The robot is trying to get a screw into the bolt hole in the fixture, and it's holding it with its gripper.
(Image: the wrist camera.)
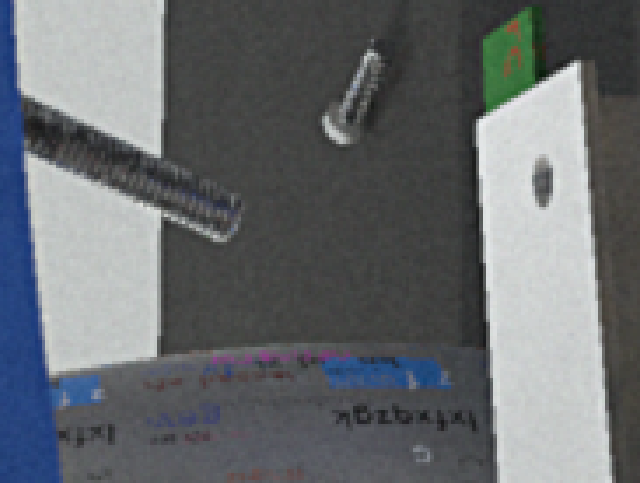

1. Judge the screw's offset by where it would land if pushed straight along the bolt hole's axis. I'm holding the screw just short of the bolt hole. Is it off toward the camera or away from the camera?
It's off toward the camera.

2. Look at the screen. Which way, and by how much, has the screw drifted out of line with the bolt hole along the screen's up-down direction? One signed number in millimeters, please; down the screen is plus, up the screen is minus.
+5.1 mm

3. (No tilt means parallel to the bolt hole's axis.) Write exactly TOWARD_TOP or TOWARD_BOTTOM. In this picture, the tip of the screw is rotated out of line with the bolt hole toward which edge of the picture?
TOWARD_BOTTOM

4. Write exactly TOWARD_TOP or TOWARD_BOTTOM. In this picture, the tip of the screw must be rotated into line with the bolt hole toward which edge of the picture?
TOWARD_TOP

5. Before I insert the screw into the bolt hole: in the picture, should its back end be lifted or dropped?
Dropped

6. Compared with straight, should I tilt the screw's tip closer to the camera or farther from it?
Closer to the camera.

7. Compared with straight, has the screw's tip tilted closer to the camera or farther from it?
Farther from the camera.

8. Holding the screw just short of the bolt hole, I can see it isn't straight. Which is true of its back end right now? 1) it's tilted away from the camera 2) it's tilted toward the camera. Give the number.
2
